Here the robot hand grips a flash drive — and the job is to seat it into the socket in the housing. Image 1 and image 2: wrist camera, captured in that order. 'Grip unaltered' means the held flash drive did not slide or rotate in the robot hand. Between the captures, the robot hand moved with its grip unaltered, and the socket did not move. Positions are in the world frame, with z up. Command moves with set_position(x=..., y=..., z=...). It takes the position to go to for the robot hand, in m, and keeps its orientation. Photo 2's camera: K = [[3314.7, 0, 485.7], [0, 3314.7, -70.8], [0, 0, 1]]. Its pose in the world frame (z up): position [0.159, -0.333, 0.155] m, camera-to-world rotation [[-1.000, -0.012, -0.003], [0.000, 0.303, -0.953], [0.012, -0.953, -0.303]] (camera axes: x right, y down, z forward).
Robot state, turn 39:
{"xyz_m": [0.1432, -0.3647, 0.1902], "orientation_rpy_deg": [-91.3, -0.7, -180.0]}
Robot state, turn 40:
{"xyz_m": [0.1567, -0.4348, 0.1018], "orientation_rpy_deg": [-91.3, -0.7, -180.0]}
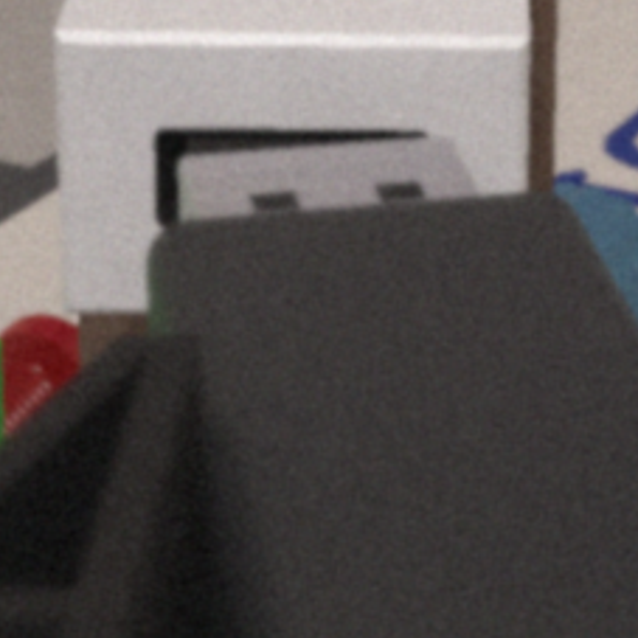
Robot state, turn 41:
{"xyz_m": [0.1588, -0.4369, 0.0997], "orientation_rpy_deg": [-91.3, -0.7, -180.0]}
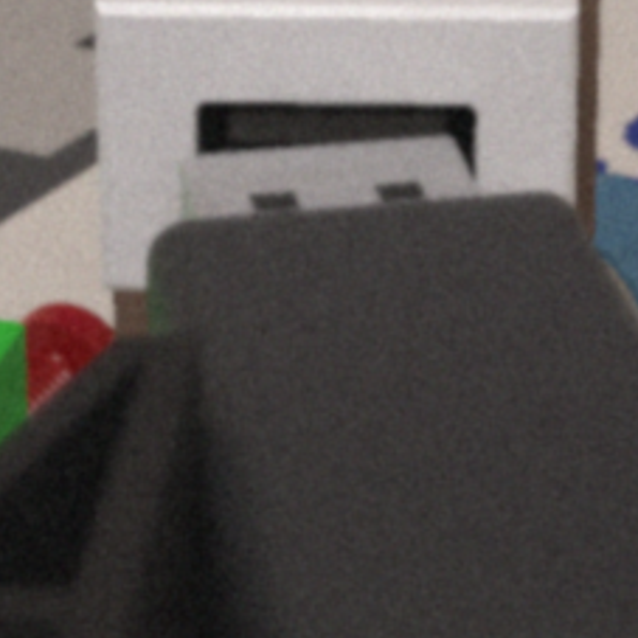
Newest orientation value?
[-91.3, -0.7, -180.0]
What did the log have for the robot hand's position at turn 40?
[0.1567, -0.4348, 0.1018]
